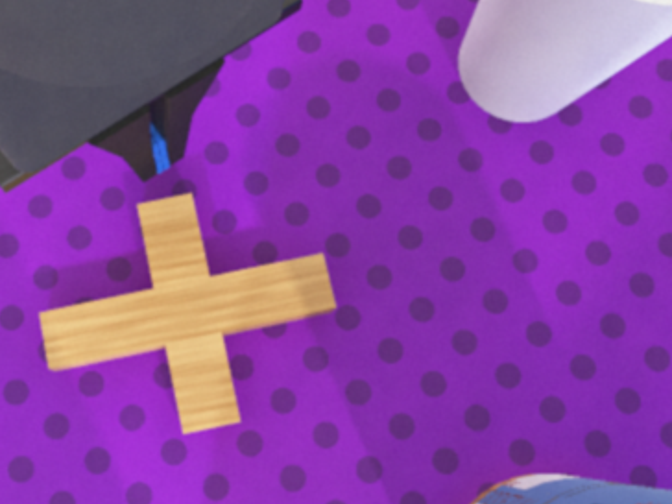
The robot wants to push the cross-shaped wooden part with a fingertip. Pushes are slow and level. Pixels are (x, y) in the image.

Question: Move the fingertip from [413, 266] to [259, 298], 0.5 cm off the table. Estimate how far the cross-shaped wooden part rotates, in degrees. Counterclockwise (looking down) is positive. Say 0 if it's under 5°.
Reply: 0
